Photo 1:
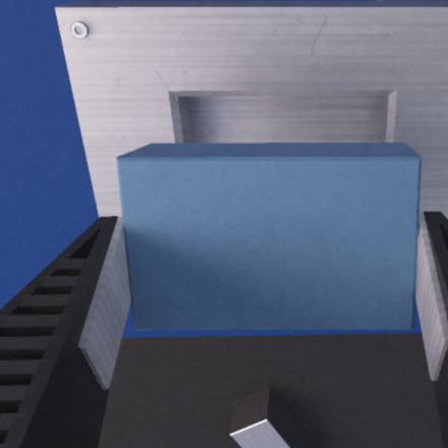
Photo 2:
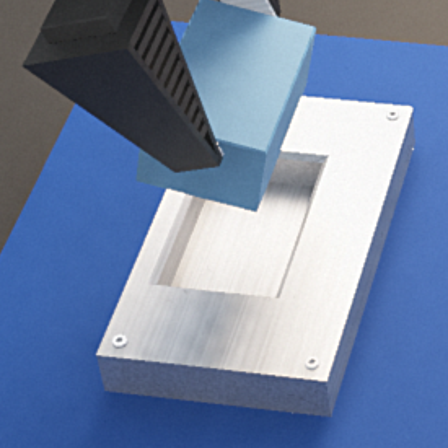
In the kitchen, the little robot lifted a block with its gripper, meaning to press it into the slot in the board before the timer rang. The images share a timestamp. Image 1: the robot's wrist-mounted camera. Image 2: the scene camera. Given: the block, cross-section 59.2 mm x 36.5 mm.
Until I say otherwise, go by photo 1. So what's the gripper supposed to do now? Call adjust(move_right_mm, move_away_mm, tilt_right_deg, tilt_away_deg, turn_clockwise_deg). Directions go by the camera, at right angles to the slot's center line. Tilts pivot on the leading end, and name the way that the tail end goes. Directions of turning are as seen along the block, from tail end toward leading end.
adjust(-0.1, -1.3, 3, 12, 0)
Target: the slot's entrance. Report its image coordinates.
(285, 160)
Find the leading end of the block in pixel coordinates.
(280, 217)
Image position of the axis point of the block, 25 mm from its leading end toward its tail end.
(271, 247)
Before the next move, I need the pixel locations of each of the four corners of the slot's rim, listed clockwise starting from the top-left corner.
(176, 98), (389, 96), (382, 215), (191, 217)
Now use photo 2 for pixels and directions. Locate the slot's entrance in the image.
(241, 217)
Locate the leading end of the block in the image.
(223, 132)
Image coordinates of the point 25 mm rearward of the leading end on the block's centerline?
(232, 72)
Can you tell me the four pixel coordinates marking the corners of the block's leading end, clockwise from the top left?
(194, 58), (303, 87), (255, 212), (138, 181)
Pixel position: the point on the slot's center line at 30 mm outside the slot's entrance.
(230, 147)
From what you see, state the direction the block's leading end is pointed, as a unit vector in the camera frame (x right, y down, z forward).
[-0.20, 0.73, 0.65]
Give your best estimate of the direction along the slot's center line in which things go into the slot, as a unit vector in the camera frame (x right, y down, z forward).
[0.02, 0.76, 0.65]
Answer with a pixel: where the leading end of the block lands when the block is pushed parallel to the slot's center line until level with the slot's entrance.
(237, 216)
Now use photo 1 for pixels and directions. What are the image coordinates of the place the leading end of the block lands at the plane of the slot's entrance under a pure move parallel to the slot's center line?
(285, 164)
